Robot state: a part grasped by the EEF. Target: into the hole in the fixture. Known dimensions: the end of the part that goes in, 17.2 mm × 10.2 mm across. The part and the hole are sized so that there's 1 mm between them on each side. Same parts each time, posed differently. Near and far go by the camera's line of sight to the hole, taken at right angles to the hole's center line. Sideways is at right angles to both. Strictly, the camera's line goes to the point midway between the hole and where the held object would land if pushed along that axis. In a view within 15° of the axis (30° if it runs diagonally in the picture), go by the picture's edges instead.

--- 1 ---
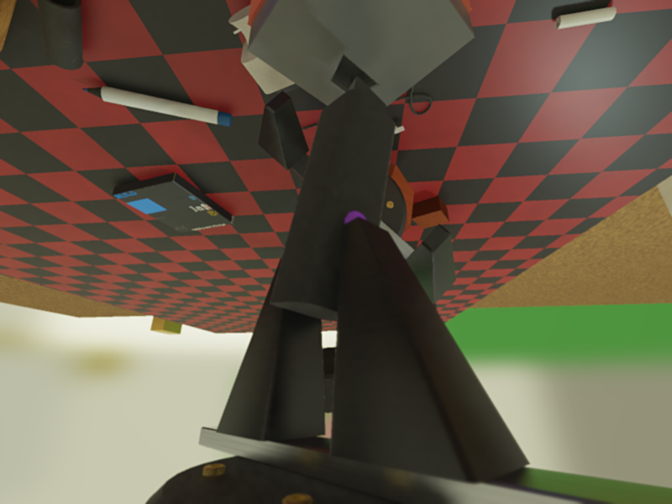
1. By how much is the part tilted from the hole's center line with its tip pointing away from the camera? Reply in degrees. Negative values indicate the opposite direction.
-1
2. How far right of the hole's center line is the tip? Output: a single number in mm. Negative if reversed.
4.6
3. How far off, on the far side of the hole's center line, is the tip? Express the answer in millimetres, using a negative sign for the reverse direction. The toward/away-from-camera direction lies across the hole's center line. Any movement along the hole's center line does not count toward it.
-2.7
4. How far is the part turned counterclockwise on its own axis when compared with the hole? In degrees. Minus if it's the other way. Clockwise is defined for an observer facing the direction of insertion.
-1
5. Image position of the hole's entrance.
[351, 80]
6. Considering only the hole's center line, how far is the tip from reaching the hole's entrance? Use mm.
12.8 mm

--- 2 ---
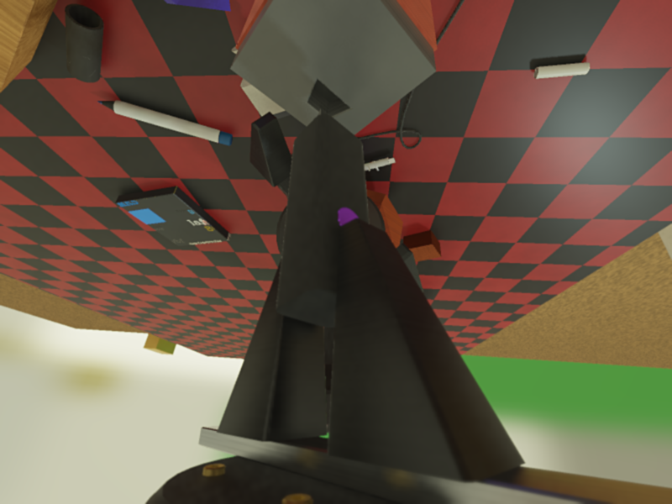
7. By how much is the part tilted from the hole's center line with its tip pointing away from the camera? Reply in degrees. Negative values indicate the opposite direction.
6
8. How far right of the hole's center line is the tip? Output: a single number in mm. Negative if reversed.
2.7
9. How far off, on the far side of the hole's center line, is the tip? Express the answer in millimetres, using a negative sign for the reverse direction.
2.5
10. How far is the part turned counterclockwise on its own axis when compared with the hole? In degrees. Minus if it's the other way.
0
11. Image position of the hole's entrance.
[325, 103]
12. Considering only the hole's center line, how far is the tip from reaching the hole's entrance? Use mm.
12.4 mm

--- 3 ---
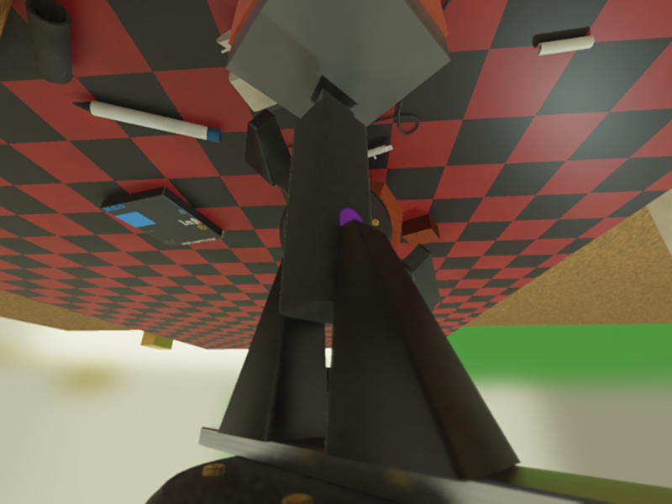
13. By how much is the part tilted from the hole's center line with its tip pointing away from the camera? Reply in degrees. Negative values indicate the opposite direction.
0
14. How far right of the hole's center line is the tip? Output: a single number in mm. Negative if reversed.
0.0
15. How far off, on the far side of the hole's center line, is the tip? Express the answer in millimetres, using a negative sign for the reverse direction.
0.0
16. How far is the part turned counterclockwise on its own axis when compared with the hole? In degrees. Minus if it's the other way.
0
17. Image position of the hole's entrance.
[330, 100]
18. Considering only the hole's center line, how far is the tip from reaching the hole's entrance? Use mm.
4.8 mm

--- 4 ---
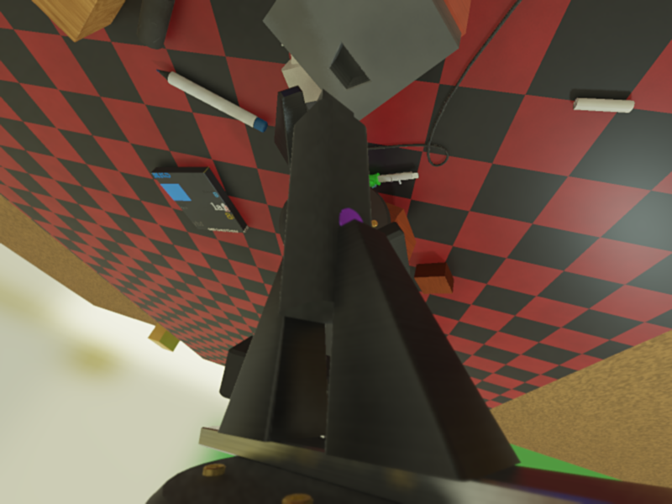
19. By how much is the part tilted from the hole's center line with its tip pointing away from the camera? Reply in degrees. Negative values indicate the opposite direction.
-1
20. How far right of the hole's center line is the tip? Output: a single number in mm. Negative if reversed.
2.3
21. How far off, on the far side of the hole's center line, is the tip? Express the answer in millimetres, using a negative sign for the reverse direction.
1.5
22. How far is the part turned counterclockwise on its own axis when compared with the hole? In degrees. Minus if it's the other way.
1
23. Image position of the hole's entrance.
[346, 71]
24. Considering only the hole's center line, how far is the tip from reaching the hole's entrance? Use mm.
27.9 mm

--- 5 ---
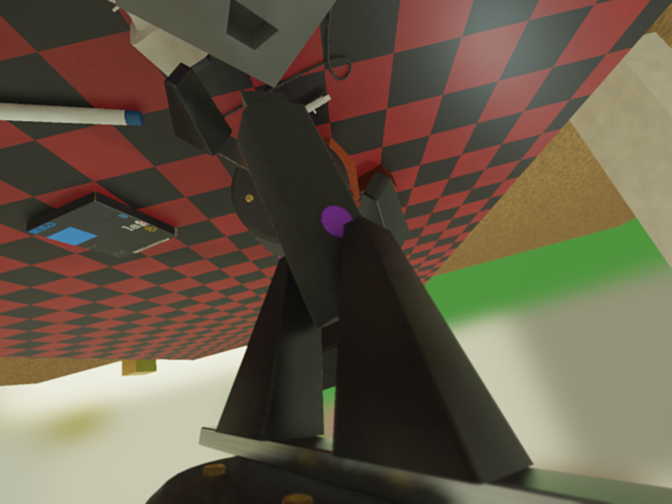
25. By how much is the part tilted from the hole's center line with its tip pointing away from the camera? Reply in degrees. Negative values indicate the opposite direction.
-4
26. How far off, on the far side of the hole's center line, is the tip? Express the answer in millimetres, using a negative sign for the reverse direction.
10.7
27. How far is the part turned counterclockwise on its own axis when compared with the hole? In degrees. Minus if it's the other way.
18
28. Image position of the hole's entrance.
[248, 29]
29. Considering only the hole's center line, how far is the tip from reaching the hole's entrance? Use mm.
25.2 mm

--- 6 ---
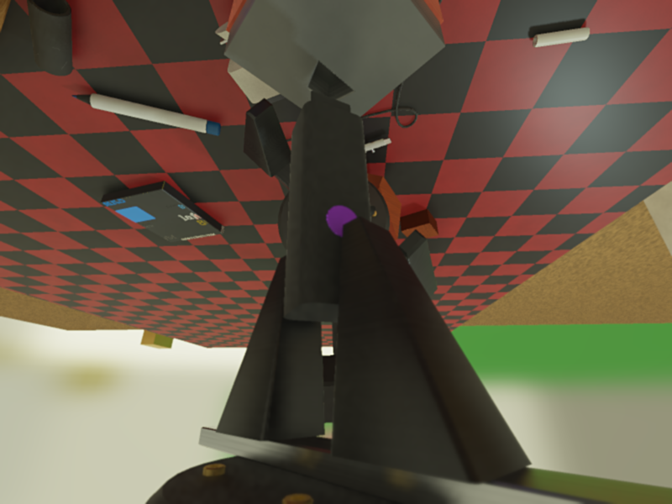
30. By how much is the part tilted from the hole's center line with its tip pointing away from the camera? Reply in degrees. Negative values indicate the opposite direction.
0
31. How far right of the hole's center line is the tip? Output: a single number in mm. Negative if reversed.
-0.4
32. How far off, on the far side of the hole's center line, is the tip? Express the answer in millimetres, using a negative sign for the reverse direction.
0.6
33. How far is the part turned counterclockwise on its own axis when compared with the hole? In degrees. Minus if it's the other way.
18
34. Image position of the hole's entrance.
[327, 86]
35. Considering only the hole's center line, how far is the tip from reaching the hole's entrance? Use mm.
11.4 mm

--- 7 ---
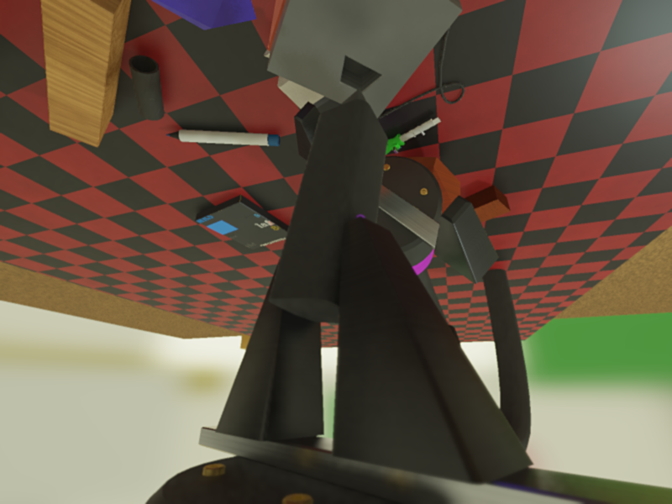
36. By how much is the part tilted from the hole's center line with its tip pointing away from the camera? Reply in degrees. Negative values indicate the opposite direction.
1
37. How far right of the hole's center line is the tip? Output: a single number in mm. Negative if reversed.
-0.2
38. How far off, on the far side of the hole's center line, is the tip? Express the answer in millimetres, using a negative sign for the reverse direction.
-6.2
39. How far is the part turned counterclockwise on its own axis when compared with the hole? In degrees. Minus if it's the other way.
-32
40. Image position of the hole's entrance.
[357, 77]
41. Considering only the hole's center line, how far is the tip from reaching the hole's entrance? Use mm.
28.4 mm

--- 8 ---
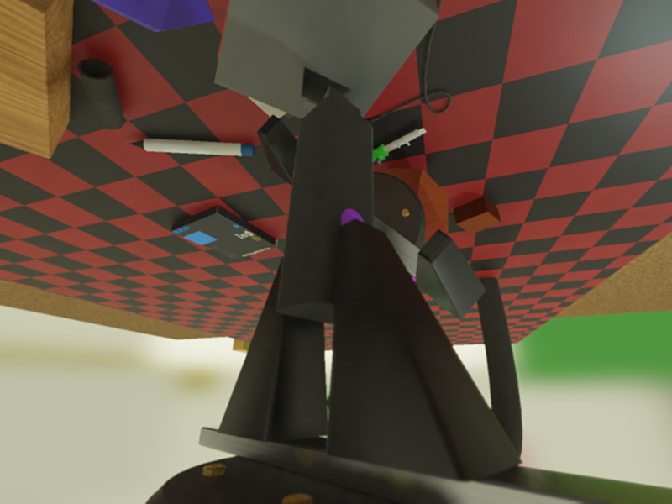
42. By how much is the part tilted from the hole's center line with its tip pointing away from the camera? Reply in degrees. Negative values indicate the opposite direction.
-1
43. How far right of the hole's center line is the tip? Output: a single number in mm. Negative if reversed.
6.6
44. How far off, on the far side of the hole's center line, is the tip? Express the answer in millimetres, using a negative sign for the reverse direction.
3.6
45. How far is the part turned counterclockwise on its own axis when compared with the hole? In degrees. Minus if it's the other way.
-14
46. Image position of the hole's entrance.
[321, 91]
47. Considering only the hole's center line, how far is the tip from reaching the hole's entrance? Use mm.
3.2 mm
